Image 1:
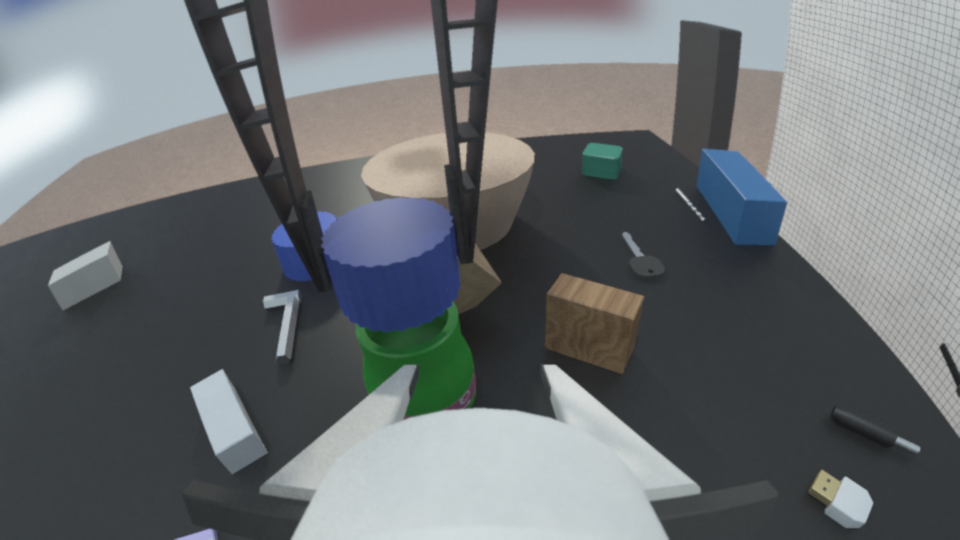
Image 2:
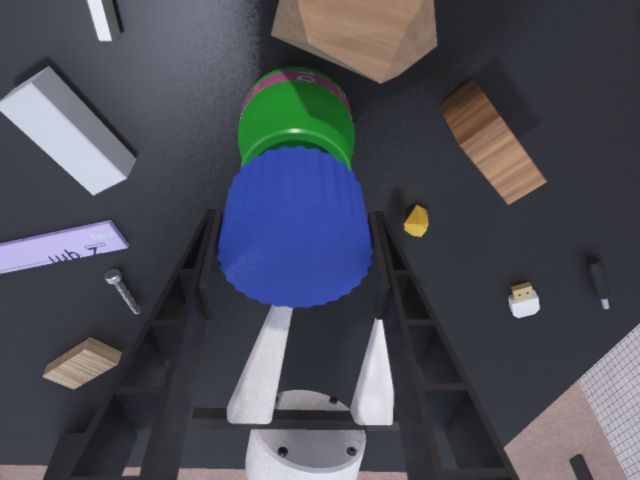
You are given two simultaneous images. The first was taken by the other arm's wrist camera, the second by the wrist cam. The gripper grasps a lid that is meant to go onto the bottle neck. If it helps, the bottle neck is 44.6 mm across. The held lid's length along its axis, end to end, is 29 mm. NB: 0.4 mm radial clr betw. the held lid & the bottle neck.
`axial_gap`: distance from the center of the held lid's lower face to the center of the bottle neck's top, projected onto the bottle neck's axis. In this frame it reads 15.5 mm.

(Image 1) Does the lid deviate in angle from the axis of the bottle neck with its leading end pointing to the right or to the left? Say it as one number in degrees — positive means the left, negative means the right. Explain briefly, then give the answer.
Leading end at (399, 289)
20 mm back along its center line: (390, 247)
If it were straight, that would be at (390, 247)
The difference has a component of 0.3 px to the right
At about 2.62 px/mm, that's 0.3 / 2.62 = 0.1 mm
Its tail end leans asin(0.1 / 20) = 0° that way
=> 0

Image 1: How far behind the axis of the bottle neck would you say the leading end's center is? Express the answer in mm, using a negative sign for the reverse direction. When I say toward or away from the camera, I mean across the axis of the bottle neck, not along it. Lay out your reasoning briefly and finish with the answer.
Image 1: leading end at (399, 289), bottle neck at (405, 318)
Image 2: leading end at (296, 204), bottle neck at (296, 180)
Let g be the gap along the axis, d the offset away from image 1's camera, and s the offset to the right in image 1
s ≈ 0.0 mm
In image 1 it looks 11.9 mm out along the axis: 0.77 g + 0.64 d = 11.9
In image 2 it looks 8.9 mm out along the axis: 0.58 g - 0.81 d - 0.04 s = 8.9
Solving: g = 15.4 mm, d = 0.0 mm
=> 0.0

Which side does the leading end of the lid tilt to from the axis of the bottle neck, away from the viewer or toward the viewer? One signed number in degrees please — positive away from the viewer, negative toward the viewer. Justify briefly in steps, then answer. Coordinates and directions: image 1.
Leading end at (399, 289)
20 mm back along its center line: (390, 247)
If it were straight, that would be at (390, 247)
The difference has a component of 0.1 px toward the viewer
At about 1.35 px/mm, that's 0.1 / 1.35 = 0.1 mm
Its tail end leans asin(0.1 / 20) = 0° that way
=> 0
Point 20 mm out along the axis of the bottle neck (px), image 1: (397, 280)
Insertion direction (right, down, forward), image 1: [0.07, 0.81, 0.58]
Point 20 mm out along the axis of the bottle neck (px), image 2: (295, 212)
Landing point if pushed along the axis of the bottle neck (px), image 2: (296, 180)
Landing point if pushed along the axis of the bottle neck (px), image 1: (405, 318)
